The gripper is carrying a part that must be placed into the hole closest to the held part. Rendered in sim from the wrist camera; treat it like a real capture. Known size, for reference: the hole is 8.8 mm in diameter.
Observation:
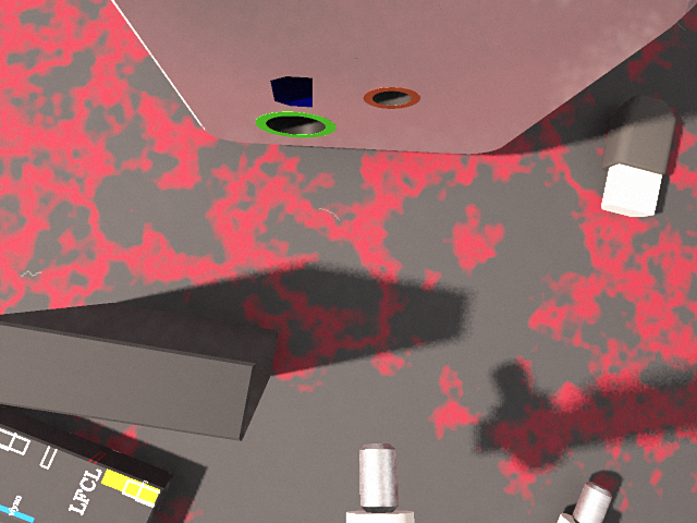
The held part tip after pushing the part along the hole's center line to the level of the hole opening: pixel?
(387, 107)
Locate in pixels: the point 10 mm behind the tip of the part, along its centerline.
(379, 492)
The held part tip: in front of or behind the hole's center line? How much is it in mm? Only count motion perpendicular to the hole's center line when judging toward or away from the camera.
Behind, 5.5 mm
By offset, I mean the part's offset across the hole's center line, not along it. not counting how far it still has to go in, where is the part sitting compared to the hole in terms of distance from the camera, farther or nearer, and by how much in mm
farther, 5.5 mm
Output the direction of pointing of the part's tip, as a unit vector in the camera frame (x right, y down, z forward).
[-0.01, -0.92, 0.40]
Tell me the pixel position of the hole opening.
(391, 98)
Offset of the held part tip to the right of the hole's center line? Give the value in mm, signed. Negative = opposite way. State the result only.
-1.0
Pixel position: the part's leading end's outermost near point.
(377, 443)
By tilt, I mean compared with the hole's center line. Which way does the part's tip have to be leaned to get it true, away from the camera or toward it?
Toward
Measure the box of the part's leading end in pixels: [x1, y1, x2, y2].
[364, 443, 390, 445]
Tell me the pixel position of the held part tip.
(377, 444)
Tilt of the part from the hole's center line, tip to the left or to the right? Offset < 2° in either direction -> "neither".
Left
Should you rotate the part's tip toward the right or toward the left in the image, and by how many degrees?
Toward the right, 4°
